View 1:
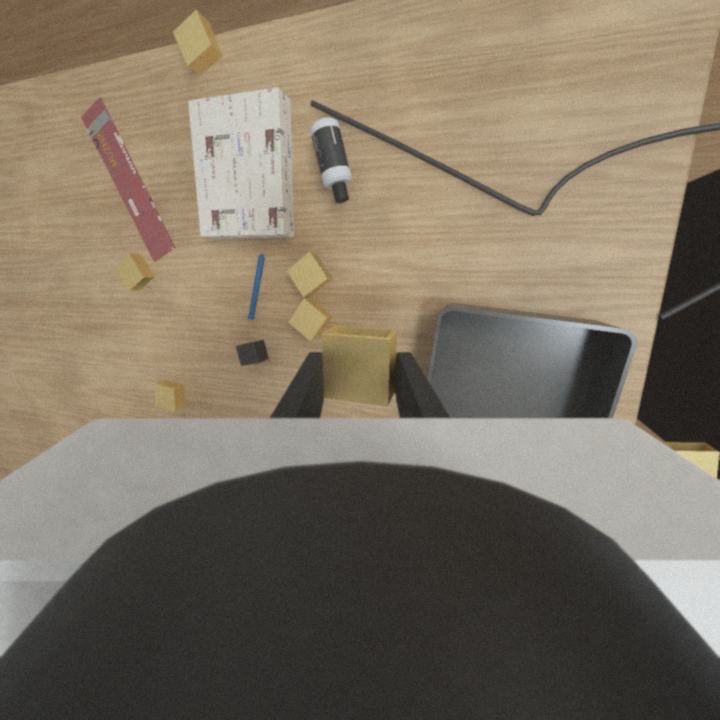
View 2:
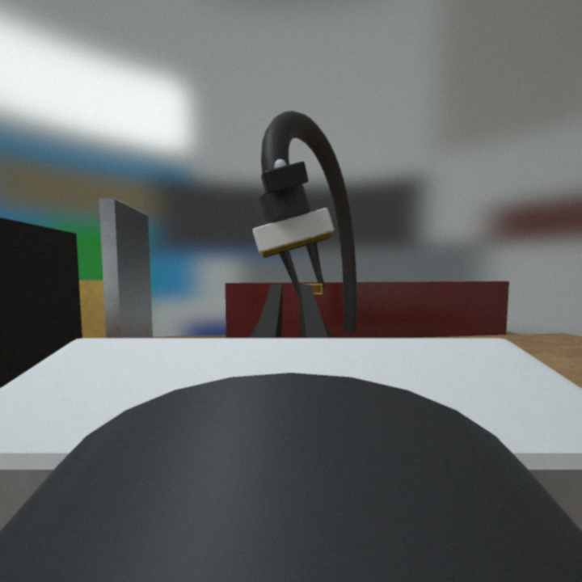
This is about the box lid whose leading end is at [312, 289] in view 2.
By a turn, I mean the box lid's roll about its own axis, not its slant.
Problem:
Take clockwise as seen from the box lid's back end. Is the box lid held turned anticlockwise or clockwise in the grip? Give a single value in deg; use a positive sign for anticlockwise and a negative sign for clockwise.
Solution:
16.7
